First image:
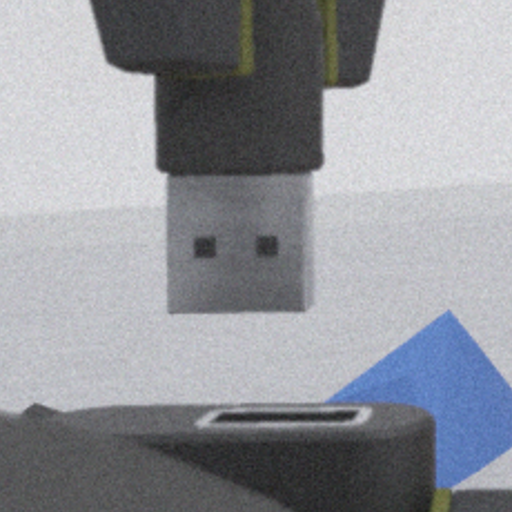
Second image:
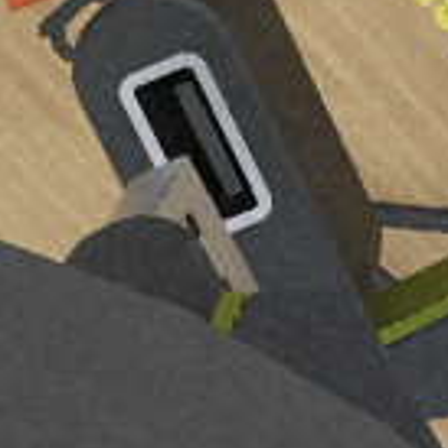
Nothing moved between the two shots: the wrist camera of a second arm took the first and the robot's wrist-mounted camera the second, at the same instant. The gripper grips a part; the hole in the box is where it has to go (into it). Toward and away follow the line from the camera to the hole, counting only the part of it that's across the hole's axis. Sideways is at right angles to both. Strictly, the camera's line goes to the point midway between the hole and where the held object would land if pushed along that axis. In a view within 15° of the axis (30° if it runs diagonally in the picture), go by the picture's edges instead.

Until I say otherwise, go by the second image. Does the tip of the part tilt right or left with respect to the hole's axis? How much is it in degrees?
0°
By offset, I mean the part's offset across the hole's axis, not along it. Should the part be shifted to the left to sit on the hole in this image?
Yes
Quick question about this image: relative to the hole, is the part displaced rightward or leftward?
It's displaced rightward.
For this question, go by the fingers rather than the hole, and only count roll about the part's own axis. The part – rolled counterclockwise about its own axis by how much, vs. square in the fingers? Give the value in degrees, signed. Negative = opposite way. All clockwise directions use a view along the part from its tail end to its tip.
23
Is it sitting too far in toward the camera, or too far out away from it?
Too far out away from it
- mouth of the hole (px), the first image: (285, 417)
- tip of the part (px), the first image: (242, 310)
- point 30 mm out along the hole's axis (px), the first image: (282, 74)
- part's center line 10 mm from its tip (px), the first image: (241, 195)
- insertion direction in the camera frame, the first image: [0.01, 1.00, -0.02]
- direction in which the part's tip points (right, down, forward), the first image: [0.01, 1.00, -0.02]
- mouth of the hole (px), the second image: (196, 147)
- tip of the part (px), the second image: (197, 237)
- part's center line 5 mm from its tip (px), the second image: (183, 267)
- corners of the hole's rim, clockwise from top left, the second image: (130, 88), (190, 63), (261, 205), (201, 230)
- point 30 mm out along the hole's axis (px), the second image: (93, 335)
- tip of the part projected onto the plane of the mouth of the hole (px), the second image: (222, 185)
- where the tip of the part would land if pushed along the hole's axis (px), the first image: (243, 419)
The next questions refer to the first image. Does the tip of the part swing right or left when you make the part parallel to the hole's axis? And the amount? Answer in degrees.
0°
